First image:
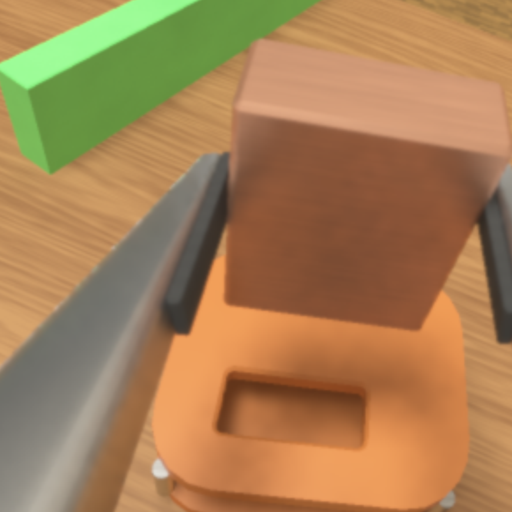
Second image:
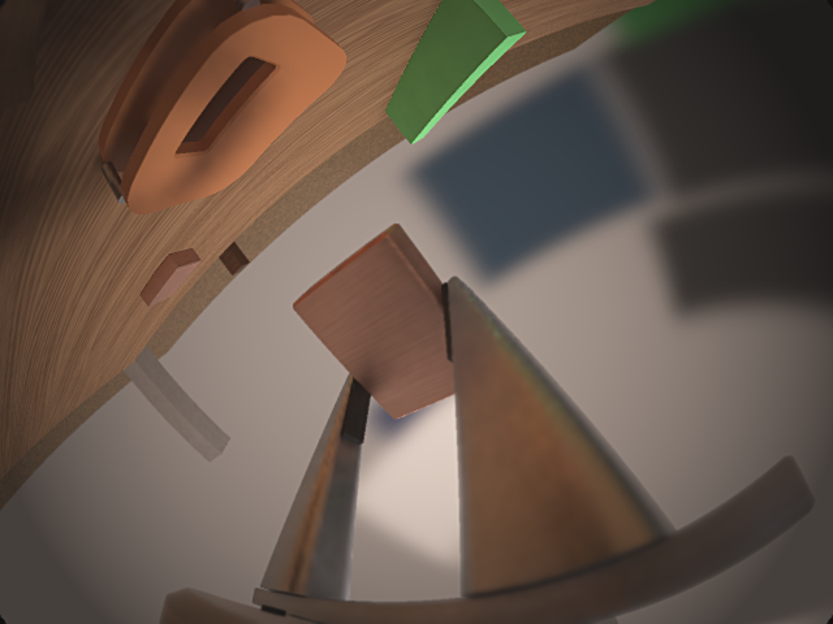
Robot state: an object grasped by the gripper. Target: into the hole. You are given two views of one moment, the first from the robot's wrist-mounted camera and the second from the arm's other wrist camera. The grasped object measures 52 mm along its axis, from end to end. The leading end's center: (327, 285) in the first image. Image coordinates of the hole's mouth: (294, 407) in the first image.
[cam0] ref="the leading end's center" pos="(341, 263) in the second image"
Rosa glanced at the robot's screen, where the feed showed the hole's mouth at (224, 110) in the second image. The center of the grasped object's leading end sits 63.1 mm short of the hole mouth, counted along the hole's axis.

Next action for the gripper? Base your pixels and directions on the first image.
It's lined up and straight, so guide it straight in.
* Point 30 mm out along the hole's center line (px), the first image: (307, 359)
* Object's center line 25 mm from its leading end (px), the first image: (348, 209)
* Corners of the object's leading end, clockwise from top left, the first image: (242, 244), (415, 269), (416, 329), (228, 303)
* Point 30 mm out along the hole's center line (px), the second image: (273, 177)
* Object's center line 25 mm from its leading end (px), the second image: (393, 327)
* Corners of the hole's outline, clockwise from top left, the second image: (249, 56), (280, 68), (207, 152), (174, 156)
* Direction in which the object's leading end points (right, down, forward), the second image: [-0.58, -0.76, -0.30]
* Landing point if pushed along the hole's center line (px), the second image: (224, 110)
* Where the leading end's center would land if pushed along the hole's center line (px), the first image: (294, 406)

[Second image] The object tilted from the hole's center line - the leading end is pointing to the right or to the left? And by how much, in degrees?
0 deg

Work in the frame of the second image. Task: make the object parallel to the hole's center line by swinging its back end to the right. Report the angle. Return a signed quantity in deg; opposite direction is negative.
0
